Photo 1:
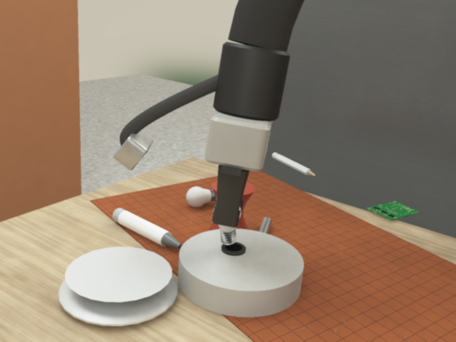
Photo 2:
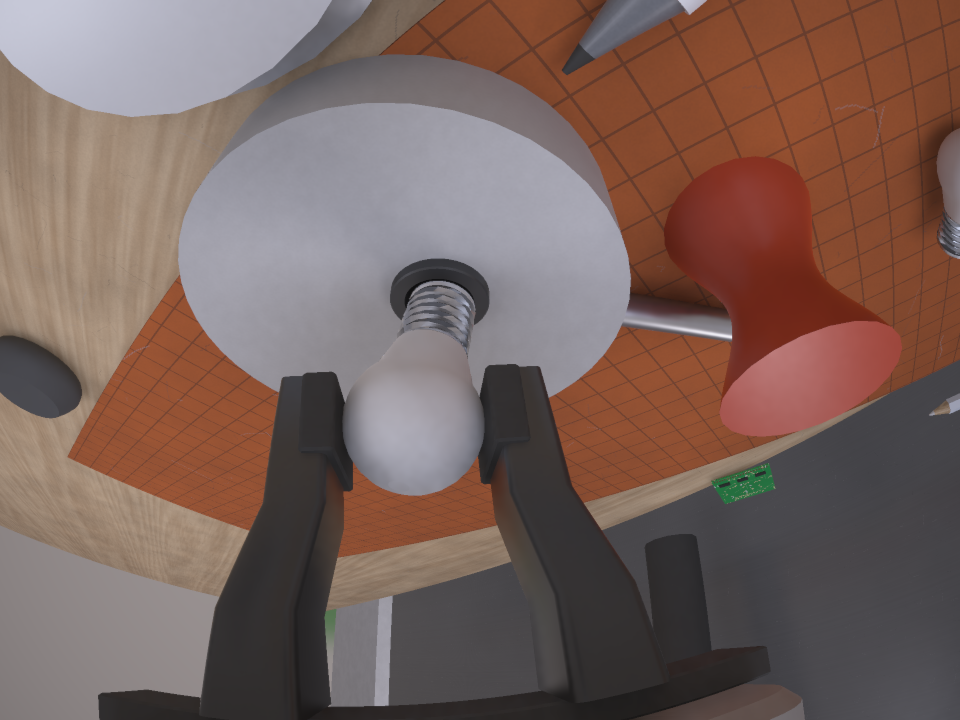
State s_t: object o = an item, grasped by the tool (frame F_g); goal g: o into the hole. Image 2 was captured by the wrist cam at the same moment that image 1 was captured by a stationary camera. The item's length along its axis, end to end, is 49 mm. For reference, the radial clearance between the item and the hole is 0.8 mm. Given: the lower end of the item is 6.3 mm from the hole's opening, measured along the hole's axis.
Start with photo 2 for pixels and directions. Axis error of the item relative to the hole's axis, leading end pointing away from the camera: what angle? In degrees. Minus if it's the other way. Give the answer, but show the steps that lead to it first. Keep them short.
Leading end at (442, 305)
30 mm back along its center line: (418, 403)
If it were straight, that would be at (437, 412)
The difference has a component of 6.5 px towards the camera
At about 2.4 px/mm, that's 6.5 / 2.4 = 2.7 mm
Its tail end leans asin(2.7 / 30) = 5° that way, so its leading end points away from the camera
Answer: 5

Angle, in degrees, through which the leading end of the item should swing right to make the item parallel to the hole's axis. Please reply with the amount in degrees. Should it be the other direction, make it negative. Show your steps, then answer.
Leading end at (442, 305)
30 mm back along its center line: (418, 403)
If it were straight, that would be at (437, 412)
The difference has a component of 18.9 px left
At about 4.79 px/mm, that's 18.9 / 4.79 = 3.9 mm
Its tail end leans asin(3.9 / 30) = 7° that way, so its leading end points right
Answer: -7

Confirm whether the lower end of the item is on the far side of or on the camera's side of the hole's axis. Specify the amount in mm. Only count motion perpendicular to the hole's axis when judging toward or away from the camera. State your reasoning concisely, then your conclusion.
Photo 2: leading end at (442, 305), hole at (439, 303)
Photo 1: leading end at (228, 240), hole at (233, 247)
Let g be the gap along the axis, d the offset away from photo 2's camera, and s the offset to the right in photo 2
s ≈ 0.8 mm
In photo 2 it looks 0.4 mm out along the axis: 0.74 g + 0.67 d = 0.4
In photo 1 it looks -6.3 mm across the axis (right is positive): 1.0 d + 0.08 s = -6.3
Solving: g = 6.3 mm, d = -6.4 mm
Answer: Camera's side, 6.4 mm
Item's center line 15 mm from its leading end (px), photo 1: (227, 228)
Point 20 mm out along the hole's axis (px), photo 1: (235, 230)
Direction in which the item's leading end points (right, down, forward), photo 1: [0.03, 0.89, 0.45]
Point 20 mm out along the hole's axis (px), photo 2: (435, 365)
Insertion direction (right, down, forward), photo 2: [0.00, -0.81, 0.58]
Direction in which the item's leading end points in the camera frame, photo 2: [0.12, -0.74, 0.66]
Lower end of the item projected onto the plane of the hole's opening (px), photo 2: (443, 287)
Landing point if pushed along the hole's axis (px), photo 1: (227, 246)

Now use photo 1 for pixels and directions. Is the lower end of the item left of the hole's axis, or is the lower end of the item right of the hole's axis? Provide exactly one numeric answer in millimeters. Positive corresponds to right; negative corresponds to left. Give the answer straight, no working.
-6.3

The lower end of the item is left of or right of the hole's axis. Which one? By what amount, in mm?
Left, 6.3 mm

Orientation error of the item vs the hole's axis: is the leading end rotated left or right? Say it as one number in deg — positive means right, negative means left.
6

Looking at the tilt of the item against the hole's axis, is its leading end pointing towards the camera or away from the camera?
Away

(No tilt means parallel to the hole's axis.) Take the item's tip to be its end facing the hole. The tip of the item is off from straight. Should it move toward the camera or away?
toward
